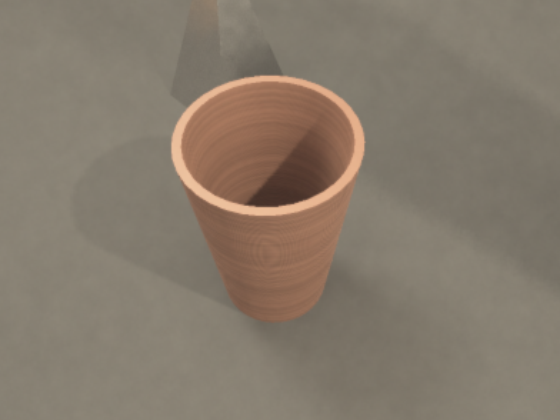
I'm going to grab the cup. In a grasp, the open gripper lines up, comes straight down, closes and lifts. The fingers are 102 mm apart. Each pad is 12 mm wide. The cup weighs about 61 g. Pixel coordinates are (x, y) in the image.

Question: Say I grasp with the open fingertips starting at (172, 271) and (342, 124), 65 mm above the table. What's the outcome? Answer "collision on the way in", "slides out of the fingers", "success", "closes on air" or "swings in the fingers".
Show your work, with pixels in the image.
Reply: Way in: clear.
The fingers overlap it by 33 mm from their tips.
Width at the pads: 69 mm
Once gripped, the pads press on it head-on.
Weight: about 61 g
Center of mass: (272, 220), 4 mm horizontally from the middle of where it's gripped
The pads can hold that.
Answer: success
